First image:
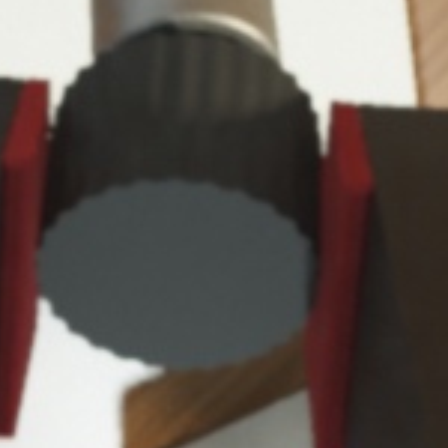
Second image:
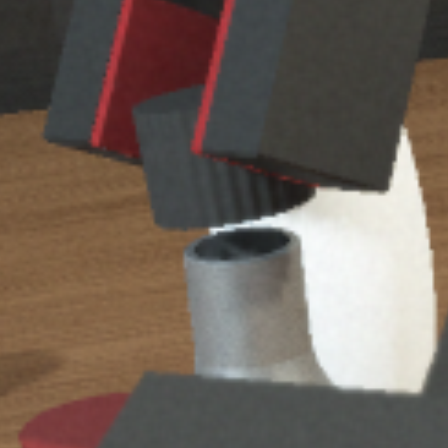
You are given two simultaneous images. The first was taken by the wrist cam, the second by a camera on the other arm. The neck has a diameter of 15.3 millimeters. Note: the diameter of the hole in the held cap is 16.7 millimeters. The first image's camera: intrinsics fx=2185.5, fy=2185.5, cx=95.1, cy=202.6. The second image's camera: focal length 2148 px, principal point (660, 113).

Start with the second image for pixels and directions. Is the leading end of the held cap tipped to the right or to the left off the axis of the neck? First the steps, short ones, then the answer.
Leading end at (235, 207)
10 mm back along its center line: (221, 133)
If it were straight, that would be at (226, 134)
The difference has a component of 5.1 px to the left
At about 7.87 px/mm, that's 5.1 / 7.87 = 0.6 mm
Its tail end leans asin(0.6 / 10) = 3° that way, so its leading end points to the right
Answer: Right
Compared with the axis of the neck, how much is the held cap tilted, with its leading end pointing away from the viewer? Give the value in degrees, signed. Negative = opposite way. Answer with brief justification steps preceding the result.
Leading end at (235, 207)
10 mm back along its center line: (221, 133)
If it were straight, that would be at (226, 134)
The difference has a component of 1.6 px away from the viewer
At about 1.95 px/mm, that's 1.6 / 1.95 = 0.8 mm
Its tail end leans asin(0.8 / 10) = 5° that way, so its leading end points toward the viewer
Answer: -5
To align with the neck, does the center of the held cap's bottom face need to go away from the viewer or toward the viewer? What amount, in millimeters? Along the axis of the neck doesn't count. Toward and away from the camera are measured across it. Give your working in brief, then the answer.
The second image: leading end at (235, 207), neck at (241, 244)
The first image: leading end at (186, 132), neck at (188, 88)
Let g be the gap along the axis, d the offset away from the second image's camera, and s the offset to the right in the second image
s ≈ -0.3 mm
In the second image it looks 4.8 mm out along the axis: 0.95 g + 0.3 d = 4.8
In the first image it looks -0.4 mm across the axis (right is positive): -0.75 d + 0.67 s = -0.4
Solving: g = 5.0 mm, d = 0.3 mm
Answer: Toward, 0.3 mm
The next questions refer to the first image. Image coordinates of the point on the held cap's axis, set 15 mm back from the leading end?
(177, 277)
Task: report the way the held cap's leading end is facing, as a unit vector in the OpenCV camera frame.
[0.08, -0.73, 0.68]
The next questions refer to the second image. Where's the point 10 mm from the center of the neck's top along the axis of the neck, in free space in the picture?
(233, 171)
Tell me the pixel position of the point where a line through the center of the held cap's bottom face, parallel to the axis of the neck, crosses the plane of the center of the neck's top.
(239, 243)
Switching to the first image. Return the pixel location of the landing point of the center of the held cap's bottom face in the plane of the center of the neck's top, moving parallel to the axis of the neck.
(183, 88)
